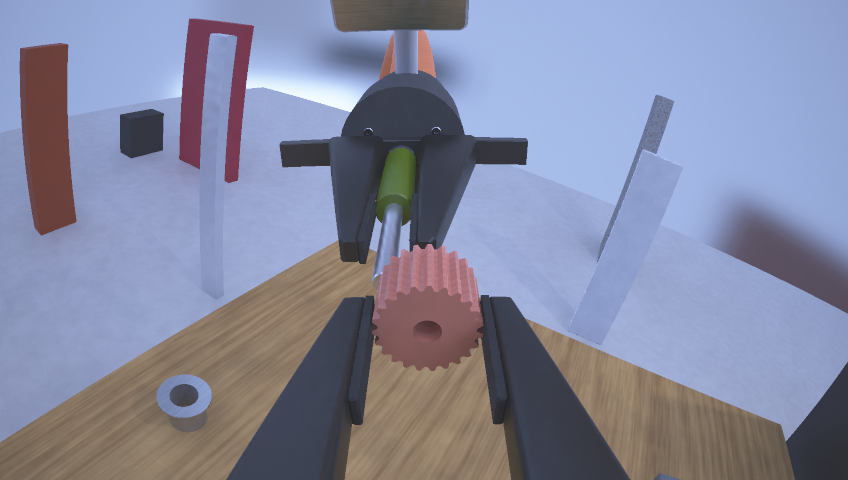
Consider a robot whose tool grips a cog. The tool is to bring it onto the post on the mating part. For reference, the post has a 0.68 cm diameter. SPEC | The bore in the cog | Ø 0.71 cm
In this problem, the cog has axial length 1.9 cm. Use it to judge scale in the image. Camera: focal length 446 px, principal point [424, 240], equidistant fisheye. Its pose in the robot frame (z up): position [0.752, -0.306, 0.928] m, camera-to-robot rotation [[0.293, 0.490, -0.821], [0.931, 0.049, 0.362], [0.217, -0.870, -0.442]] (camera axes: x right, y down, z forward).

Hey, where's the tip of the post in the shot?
[383, 283]

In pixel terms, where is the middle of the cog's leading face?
[427, 286]

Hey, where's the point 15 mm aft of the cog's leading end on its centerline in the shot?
[427, 320]

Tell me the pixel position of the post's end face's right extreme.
[394, 283]

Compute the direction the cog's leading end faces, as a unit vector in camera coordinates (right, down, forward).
[0.01, -0.48, 0.88]

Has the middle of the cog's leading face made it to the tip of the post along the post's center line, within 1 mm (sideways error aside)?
Yes

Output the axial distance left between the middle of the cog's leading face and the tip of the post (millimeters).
0.4 mm

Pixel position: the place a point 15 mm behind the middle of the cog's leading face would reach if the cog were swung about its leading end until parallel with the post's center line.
[428, 321]

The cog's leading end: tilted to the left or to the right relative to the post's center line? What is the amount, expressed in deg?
Right, 0.7°

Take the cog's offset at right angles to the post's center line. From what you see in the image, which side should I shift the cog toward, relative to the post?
The left

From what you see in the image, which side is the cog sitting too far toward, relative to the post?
The right

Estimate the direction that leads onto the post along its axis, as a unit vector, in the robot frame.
[-0.95, 0.29, 0.04]

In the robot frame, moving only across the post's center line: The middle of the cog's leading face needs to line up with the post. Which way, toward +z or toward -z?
-z

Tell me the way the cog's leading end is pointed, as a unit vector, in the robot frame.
[-0.95, 0.31, 0.03]

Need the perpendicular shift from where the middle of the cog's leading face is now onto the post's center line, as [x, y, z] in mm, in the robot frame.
[-3.7, -11.7, -1.9]

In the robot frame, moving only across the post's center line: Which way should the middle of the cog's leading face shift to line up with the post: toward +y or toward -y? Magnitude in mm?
-y, 11.7 mm
